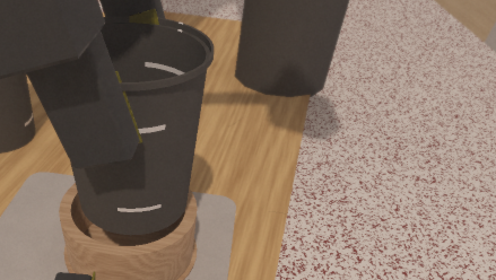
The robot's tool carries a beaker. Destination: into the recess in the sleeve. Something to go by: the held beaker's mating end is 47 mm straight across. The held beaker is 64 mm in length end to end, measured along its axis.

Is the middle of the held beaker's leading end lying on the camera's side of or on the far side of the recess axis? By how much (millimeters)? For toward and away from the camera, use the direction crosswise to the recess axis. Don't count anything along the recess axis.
0.3 mm to the camera's side
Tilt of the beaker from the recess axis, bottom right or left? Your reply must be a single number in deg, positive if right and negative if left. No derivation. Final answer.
0.0
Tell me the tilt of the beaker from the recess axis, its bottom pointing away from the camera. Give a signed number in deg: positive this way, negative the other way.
0.0
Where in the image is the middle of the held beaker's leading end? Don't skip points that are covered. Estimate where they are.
x=134, y=198
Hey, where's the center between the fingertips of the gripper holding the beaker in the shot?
x=132, y=107
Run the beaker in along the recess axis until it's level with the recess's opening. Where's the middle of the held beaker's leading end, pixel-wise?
x=134, y=205
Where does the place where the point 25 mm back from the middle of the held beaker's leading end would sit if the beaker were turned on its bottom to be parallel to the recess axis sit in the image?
x=132, y=148
